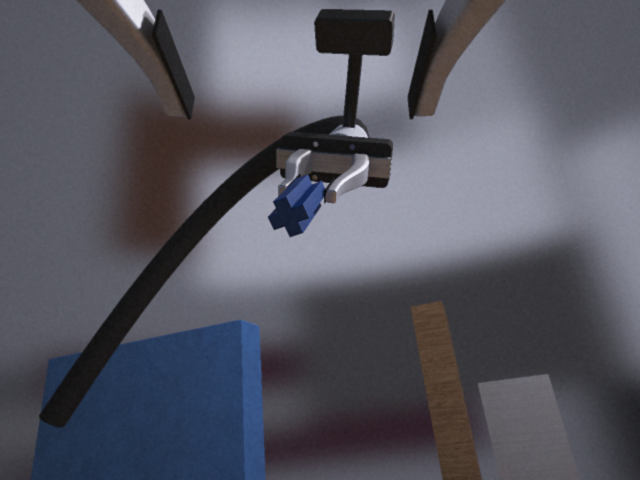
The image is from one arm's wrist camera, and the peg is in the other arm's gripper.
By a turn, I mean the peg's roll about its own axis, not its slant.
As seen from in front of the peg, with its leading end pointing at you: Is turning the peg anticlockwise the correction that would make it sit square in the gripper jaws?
No

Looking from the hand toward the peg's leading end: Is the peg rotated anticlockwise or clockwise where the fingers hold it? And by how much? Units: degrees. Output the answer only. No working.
26 degrees clockwise

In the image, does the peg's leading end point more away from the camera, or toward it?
Toward
